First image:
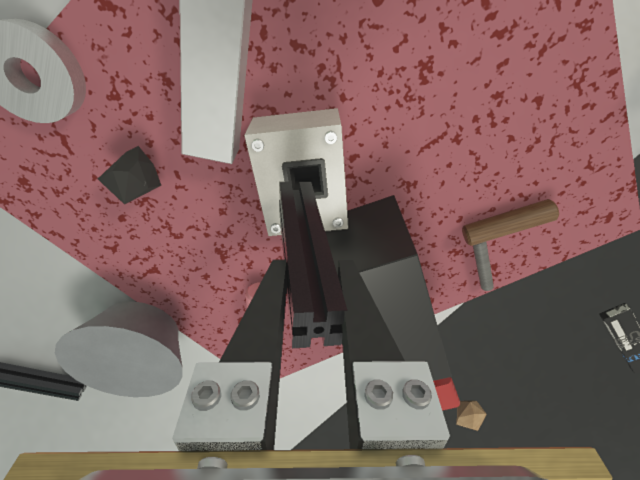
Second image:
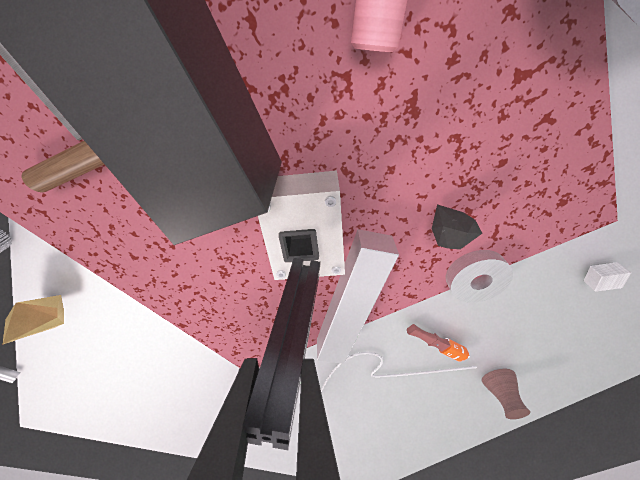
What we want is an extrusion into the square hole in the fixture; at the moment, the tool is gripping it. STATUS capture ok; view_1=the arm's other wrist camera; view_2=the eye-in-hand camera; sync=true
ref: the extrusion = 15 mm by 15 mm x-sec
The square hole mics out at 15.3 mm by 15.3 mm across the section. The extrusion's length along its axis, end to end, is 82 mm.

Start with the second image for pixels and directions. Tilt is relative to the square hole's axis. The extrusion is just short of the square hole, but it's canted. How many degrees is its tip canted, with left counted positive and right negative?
-7°
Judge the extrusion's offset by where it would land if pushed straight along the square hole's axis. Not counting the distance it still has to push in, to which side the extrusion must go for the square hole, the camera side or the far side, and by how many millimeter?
To the camera side, 1.2 mm.
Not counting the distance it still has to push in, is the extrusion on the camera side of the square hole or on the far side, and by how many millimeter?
On the far side, 1.2 mm.
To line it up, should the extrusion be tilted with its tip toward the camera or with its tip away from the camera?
Tilt it 2° with its tip away from the camera.
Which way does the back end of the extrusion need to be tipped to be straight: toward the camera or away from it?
The back end needs to be tipped toward the camera.
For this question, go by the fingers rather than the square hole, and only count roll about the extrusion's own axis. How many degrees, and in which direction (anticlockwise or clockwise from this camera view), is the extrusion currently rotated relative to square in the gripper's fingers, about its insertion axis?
4°, clockwise
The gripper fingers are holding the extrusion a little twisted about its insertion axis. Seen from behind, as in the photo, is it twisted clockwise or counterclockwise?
Clockwise
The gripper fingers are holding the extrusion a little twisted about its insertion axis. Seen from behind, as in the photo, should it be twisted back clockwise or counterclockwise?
Counterclockwise
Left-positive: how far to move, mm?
5.0 mm
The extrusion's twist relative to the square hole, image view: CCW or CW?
CW
